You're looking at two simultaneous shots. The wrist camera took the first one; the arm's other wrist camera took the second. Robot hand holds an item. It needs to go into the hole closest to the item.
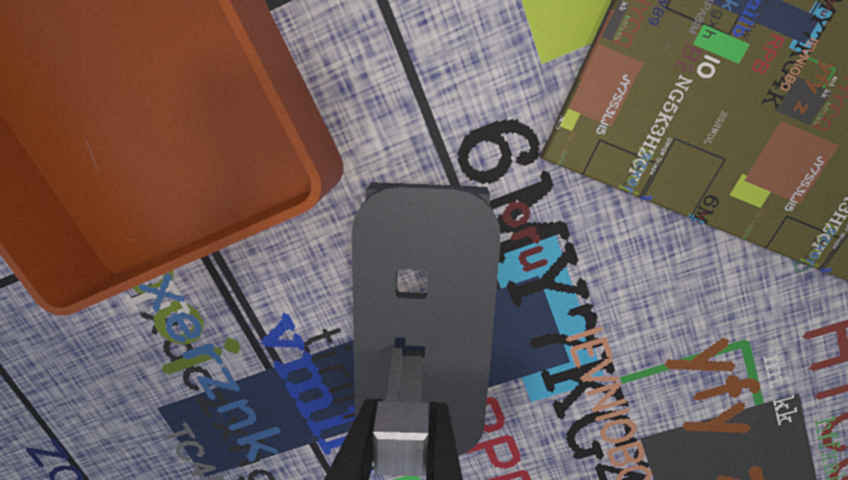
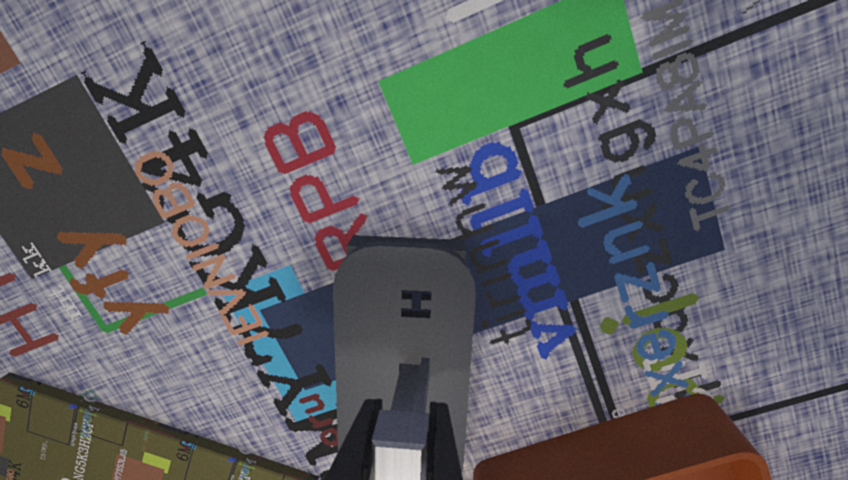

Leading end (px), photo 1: [407, 359]
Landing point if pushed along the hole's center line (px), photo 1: [408, 356]
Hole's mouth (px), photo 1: [409, 351]
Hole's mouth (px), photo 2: [414, 369]
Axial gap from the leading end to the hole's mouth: 1.9 mm
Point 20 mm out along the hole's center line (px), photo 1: [404, 390]
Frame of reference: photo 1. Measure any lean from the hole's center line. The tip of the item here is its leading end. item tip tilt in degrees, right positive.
-2.1
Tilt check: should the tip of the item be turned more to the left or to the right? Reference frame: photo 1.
right
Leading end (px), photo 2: [415, 368]
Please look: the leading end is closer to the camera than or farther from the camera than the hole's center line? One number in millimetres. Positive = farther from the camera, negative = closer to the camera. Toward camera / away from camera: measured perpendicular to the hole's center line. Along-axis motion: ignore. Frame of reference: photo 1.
1.8
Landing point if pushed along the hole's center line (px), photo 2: [415, 364]
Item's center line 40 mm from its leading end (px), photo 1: [400, 454]
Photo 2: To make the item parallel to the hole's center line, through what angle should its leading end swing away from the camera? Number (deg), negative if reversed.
0.0
